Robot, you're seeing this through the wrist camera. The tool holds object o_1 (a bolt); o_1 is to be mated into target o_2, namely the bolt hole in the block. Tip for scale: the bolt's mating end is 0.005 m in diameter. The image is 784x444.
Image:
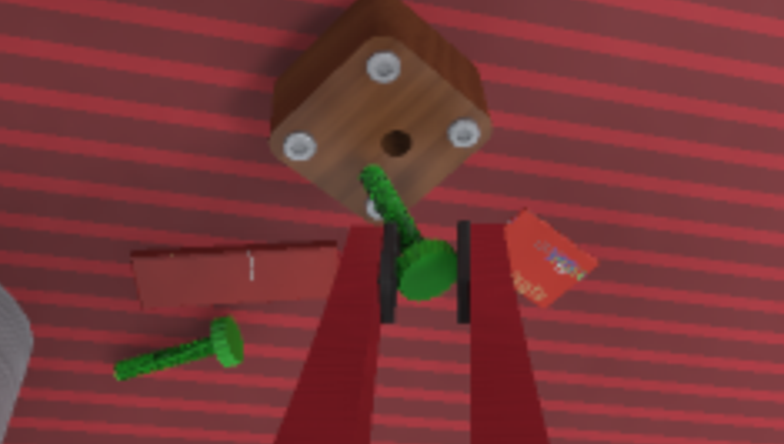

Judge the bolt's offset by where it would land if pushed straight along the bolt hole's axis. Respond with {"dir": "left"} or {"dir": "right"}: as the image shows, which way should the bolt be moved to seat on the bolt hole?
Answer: {"dir": "right"}
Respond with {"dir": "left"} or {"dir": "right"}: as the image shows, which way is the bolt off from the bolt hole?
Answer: {"dir": "left"}
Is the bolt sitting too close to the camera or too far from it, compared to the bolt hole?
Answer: Too far
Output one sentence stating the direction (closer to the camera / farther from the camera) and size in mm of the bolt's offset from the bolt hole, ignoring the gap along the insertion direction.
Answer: The bolt is 2.9 mm farther from the camera.
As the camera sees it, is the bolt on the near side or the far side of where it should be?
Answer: the far side
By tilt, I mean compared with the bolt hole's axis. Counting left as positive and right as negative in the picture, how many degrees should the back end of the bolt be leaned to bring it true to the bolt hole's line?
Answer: 18°
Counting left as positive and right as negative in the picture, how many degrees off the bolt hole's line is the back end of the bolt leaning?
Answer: -18°
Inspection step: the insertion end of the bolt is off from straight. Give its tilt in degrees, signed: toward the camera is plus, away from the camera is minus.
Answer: 7°
